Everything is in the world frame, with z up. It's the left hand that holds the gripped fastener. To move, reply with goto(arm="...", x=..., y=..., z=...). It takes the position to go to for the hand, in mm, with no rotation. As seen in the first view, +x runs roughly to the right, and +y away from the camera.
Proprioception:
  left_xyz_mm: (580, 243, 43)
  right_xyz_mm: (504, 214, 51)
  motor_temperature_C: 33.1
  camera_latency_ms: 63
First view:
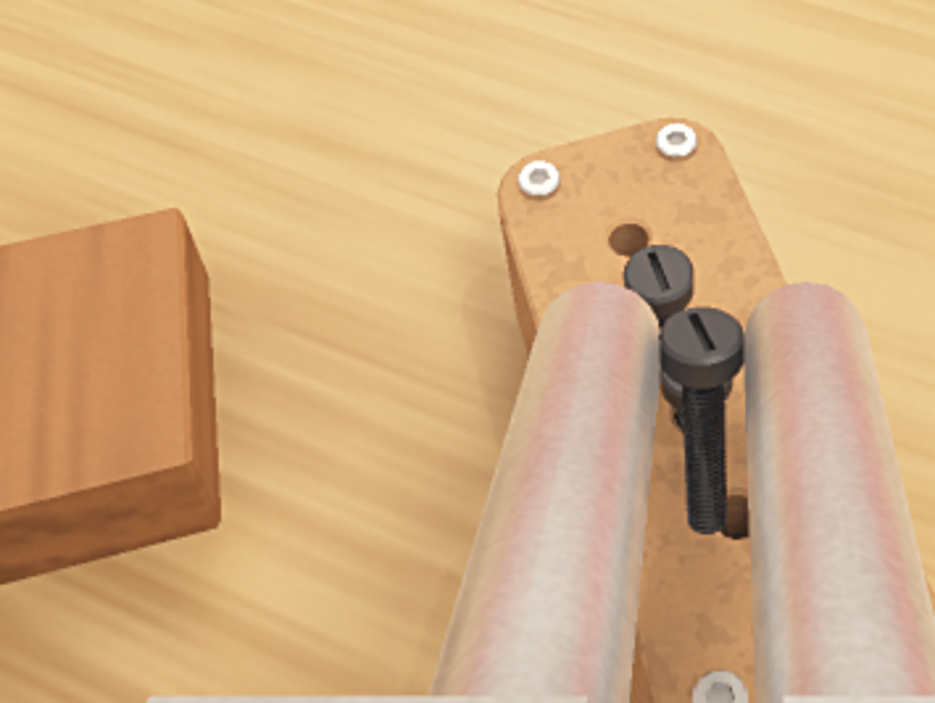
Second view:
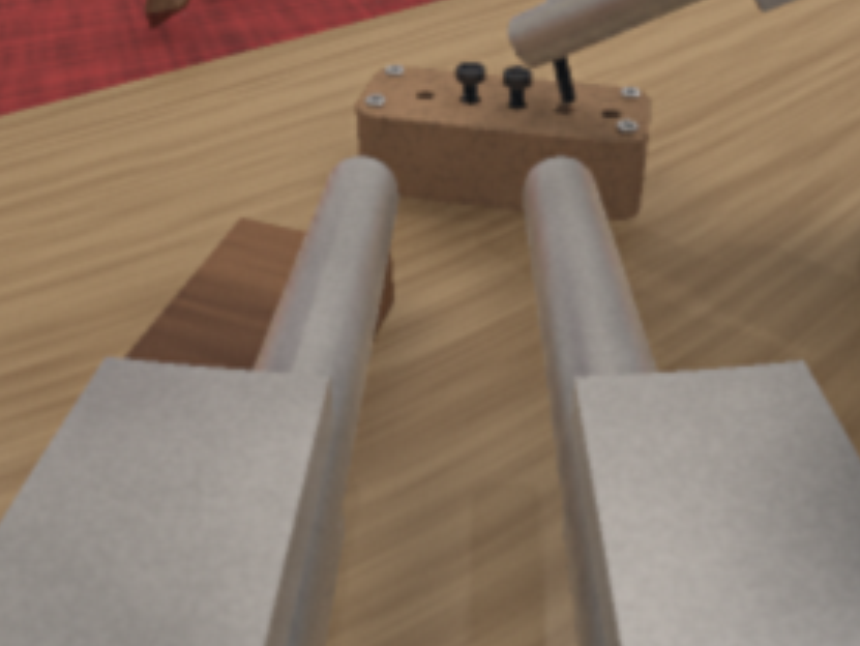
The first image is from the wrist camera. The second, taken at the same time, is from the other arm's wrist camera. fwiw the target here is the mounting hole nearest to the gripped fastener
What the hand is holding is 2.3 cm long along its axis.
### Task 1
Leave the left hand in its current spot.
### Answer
goto(arm="left", x=580, y=243, z=43)
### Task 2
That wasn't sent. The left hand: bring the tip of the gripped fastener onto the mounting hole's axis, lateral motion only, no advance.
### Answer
goto(arm="left", x=583, y=246, z=43)
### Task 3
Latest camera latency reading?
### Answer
63 ms
